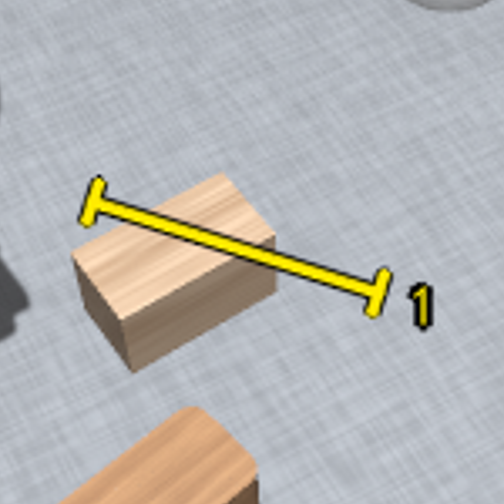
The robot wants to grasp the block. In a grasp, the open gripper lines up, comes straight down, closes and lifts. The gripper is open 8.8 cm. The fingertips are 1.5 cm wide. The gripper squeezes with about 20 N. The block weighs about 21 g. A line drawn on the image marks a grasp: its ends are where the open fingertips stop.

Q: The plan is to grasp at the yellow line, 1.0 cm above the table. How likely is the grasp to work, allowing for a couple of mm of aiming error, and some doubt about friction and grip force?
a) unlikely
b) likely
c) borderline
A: b
